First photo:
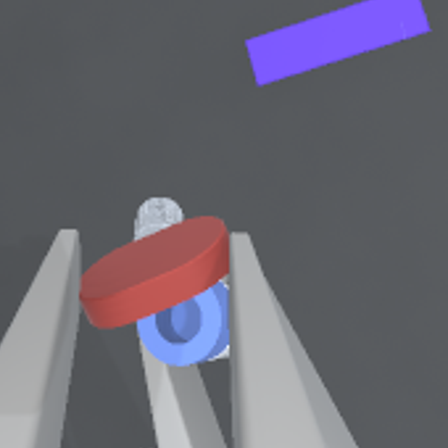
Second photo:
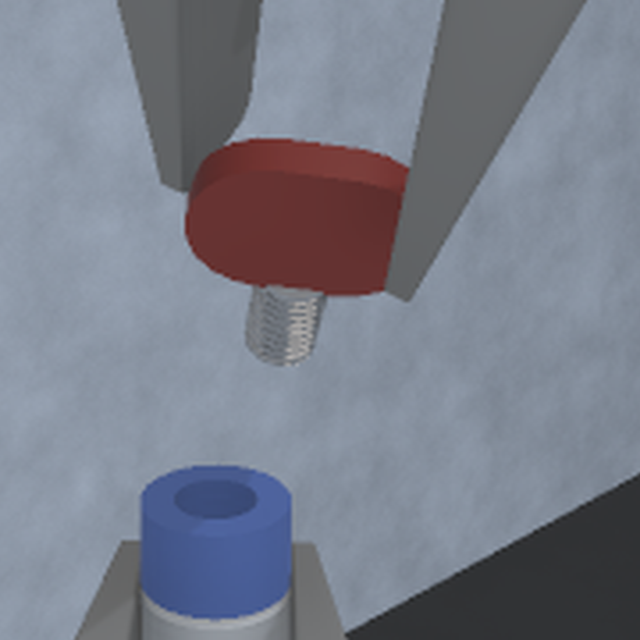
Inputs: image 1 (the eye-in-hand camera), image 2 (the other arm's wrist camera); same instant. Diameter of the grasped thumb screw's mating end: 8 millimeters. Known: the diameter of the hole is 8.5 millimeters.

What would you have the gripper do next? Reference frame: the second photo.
Swing the grasped thumb screw's tail end 7° left and 30° away from the camera, pivoting on its tip. Move the grasped thumb screw 6.6 mm left and 14.5 mm toward the camera. Then push it straight in.
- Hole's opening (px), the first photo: (178, 318)
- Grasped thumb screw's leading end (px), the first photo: (160, 218)
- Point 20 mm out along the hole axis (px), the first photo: (133, 322)
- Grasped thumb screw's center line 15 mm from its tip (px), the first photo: (157, 257)
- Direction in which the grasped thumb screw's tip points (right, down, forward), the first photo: [0.04, -0.15, 0.99]
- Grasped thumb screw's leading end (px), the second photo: (279, 339)
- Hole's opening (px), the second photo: (215, 498)
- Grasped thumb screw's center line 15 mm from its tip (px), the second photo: (300, 247)
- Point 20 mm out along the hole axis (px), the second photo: (215, 311)
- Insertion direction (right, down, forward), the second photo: [0.00, 0.97, 0.24]
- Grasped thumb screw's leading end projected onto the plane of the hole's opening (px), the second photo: (278, 437)
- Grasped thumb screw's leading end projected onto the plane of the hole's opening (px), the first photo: (183, 221)
